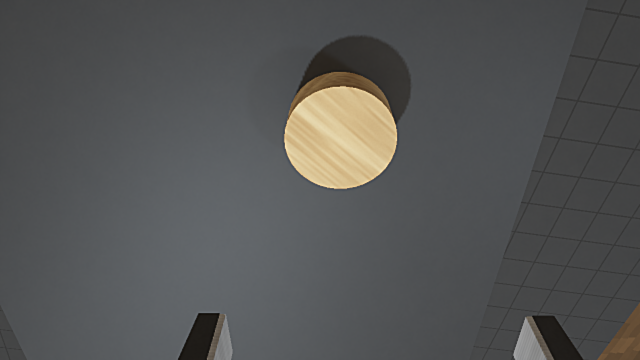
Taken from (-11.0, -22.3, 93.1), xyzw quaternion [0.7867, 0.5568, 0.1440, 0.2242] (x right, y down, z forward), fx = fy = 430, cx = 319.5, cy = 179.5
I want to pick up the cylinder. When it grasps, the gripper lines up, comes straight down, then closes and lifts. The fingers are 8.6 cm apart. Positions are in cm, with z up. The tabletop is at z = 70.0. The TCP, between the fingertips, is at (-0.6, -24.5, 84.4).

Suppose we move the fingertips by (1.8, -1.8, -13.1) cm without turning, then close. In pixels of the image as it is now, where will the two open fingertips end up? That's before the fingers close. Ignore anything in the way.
(260, 177) and (407, 177)

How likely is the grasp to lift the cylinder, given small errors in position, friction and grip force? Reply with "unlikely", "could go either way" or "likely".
unlikely

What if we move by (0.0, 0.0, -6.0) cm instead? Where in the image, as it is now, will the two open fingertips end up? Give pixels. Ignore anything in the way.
(258, 215) and (464, 215)
